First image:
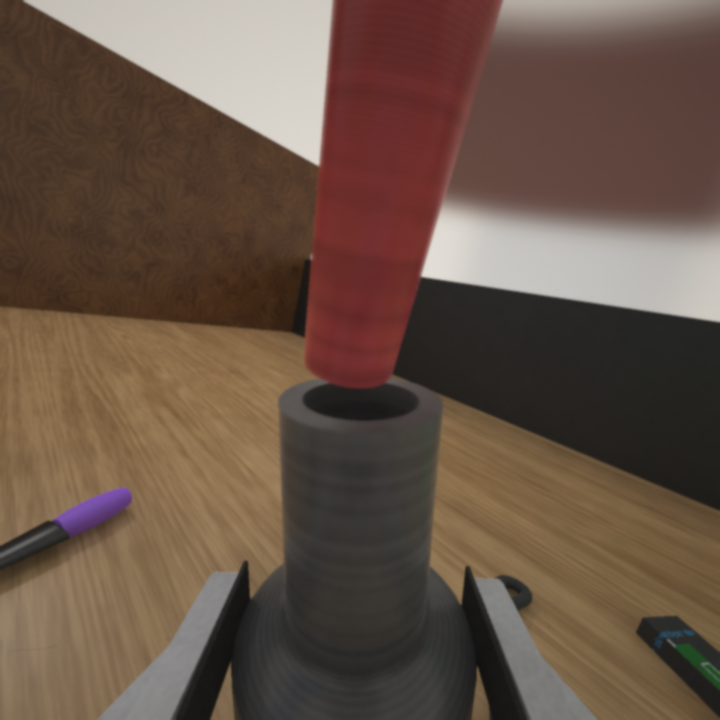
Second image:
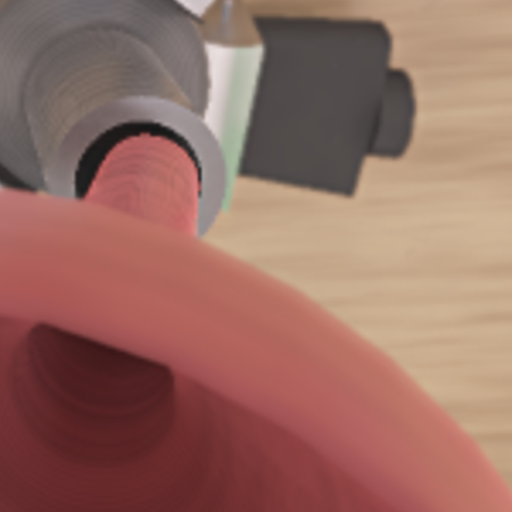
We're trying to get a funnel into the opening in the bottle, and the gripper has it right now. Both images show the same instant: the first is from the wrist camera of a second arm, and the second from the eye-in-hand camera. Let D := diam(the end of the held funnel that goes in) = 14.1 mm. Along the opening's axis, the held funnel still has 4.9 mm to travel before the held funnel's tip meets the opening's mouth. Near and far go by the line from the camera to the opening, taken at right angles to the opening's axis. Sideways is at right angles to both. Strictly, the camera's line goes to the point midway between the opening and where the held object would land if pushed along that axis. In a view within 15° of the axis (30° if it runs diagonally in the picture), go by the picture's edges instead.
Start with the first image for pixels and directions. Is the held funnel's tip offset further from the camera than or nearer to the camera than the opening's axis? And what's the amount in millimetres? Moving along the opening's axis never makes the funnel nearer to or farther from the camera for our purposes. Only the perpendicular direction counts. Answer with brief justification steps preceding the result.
The first image: tip at (348, 363), opening at (360, 397)
The second image: tip at (149, 182), opening at (138, 182)
Let g be the gap along the axis, d the offset away from the first image's camera, and s the offset to the right in the first image
s ≈ -1.7 mm
In the first image it looks 4.3 mm out along the axis: 0.94 g + 0.34 d + 0.01 s = 4.3
In the second image it looks 0.5 mm out along the axis: 0.41 g + 0.82 d + 0.4 s = 0.5
Solving: g = 5.0 mm, d = -1.0 mm
So: 1.0 mm nearer
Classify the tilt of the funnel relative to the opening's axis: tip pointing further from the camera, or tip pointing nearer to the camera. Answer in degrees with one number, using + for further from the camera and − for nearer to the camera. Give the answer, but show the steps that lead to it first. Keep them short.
If it were straight, the funnel would be seen about 76° from end-on
It's seen about 62° from end-on
Its tail end leans 76 - 62 = 14° nearer to the camera, so its tip points further from the camera
So: +14
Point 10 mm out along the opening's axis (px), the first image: (362, 322)
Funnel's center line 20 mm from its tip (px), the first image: (381, 189)
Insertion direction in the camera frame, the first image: [-0.02, 0.97, 0.23]
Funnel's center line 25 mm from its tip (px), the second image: (123, 274)
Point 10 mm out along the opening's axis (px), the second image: (155, 217)
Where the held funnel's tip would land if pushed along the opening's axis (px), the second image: (141, 167)
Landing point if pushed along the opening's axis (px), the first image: (347, 399)
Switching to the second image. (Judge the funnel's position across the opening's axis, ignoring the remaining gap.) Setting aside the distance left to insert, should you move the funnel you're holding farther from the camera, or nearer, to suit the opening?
Farther
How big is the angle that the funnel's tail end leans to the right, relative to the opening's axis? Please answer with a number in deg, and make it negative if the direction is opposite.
-14
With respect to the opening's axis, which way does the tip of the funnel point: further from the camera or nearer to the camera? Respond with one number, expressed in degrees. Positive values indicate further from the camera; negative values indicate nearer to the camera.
+9
